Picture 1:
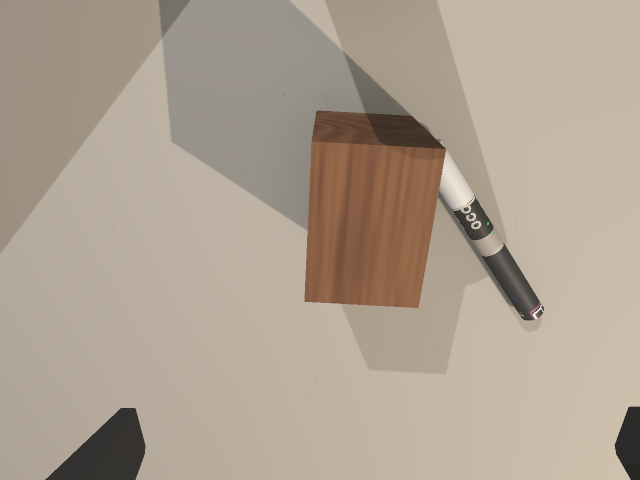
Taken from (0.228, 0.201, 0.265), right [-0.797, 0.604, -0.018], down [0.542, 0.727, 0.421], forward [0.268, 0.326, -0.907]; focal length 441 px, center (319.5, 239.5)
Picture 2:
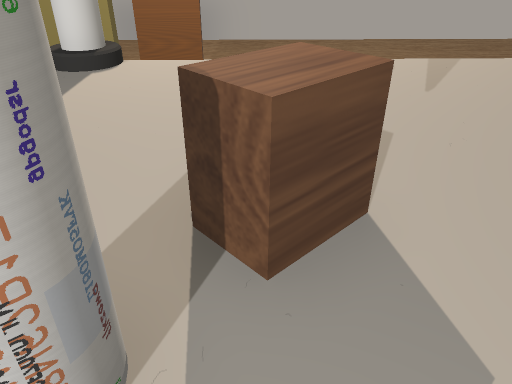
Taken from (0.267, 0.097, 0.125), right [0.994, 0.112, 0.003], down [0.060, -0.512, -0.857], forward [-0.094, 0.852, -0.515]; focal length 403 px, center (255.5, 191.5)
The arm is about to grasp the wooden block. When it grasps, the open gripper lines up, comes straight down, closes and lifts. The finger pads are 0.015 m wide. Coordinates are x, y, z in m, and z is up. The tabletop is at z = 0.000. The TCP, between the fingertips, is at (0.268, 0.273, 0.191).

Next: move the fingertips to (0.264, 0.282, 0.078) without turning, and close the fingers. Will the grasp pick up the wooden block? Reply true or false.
true

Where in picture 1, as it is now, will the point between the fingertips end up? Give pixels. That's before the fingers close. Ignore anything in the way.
(369, 239)

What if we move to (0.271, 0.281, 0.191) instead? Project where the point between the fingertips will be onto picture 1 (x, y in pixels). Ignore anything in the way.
(387, 453)

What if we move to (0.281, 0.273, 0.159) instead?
(329, 360)
